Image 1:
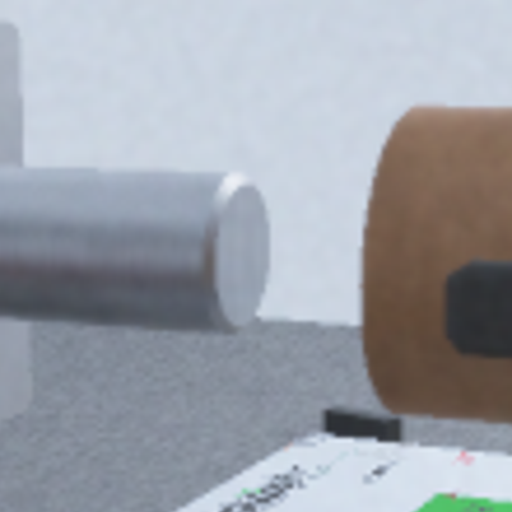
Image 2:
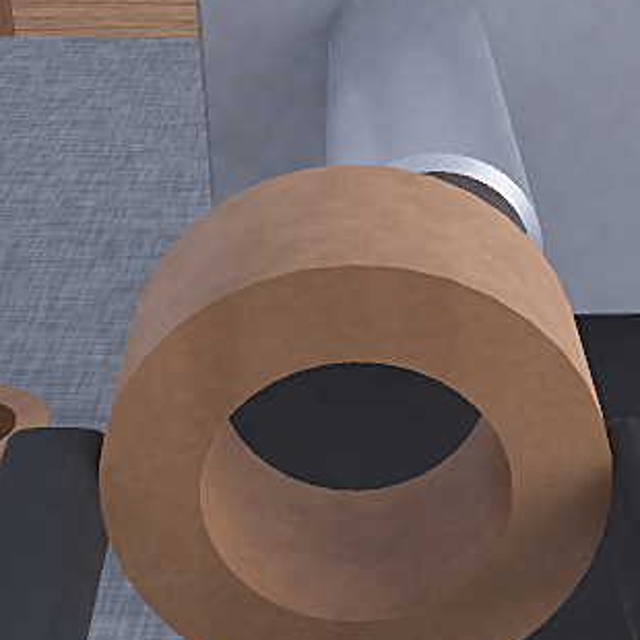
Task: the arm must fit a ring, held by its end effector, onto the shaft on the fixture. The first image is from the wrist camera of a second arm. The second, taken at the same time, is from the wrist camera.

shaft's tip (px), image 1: (244, 255)
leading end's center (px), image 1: (408, 261)
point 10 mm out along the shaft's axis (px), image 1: (324, 259)
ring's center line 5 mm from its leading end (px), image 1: (453, 264)
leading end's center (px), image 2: (354, 376)
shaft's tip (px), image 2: (434, 263)
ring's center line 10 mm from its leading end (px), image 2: (355, 448)
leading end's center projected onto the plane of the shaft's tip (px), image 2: (352, 251)
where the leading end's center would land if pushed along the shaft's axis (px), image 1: (220, 252)
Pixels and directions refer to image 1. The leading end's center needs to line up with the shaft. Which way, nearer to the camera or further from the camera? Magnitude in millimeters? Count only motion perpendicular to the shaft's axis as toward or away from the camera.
further, 7.3 mm
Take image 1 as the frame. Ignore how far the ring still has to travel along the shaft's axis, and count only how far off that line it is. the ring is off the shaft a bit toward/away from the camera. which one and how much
toward, 7.3 mm
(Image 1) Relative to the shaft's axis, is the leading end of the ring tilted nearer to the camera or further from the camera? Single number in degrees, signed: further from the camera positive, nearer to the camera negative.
0.0
